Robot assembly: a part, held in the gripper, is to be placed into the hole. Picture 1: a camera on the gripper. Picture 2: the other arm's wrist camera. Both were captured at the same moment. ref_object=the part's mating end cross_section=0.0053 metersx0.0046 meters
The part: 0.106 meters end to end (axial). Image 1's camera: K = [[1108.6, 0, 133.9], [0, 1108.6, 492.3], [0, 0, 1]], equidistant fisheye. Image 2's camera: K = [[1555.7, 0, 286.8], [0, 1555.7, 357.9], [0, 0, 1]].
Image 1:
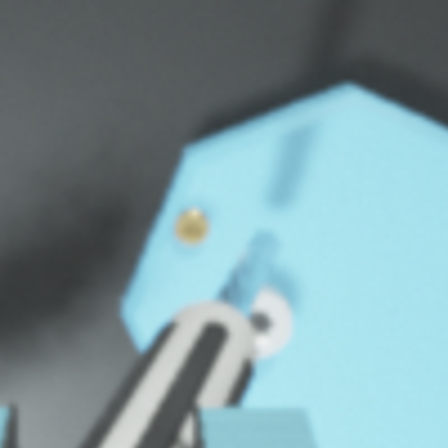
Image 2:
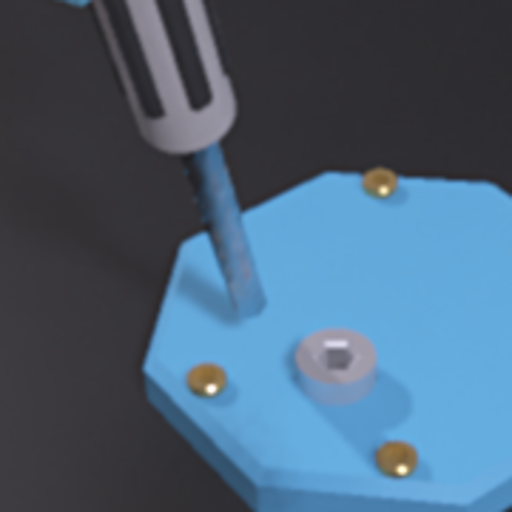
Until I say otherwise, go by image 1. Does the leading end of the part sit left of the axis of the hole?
no
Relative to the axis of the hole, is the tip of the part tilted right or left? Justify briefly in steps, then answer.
Tip at x=265, y=243
50 mm back along its center line: x=200, y=364
If it were straight, that would be at x=309, y=366
The difference has a component of 103.6 px left
At about 8.21 px/mm, that's 103.6 / 8.21 = 12.6 mm
Its back end leans asin(12.6 / 50) = 15° that way, so its tip points right
So: right
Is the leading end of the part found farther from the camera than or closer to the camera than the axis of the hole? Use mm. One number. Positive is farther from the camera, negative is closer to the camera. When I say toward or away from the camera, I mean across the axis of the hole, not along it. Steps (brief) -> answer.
Image 1: tip at x=265, y=243, hole at x=257, y=325
Image 2: tip at x=250, y=306, hole at x=336, y=355
Let g be the gap along the axis, d the offset away from image 1's camera, and s the offset to the right in image 1
s ≈ 5.4 mm
In image 1 it looks -12.5 mm out along the axis: 0.38 g + 0.92 d - 0.03 s = -12.5
In image 2 it looks 7.7 mm out along the axis: 0.71 g - 0.16 d + 0.68 s = 7.7
Solving: g = 2.4 mm, d = -14.4 mm
So: -14.4
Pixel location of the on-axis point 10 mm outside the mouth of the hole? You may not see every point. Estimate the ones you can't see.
x=263, y=347
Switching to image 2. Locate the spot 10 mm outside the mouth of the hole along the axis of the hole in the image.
x=335, y=306
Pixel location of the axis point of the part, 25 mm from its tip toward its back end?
x=217, y=206
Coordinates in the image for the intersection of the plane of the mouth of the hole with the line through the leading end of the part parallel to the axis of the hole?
x=251, y=318
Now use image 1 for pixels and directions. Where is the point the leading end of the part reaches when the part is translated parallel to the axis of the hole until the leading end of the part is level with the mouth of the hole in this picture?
x=263, y=238
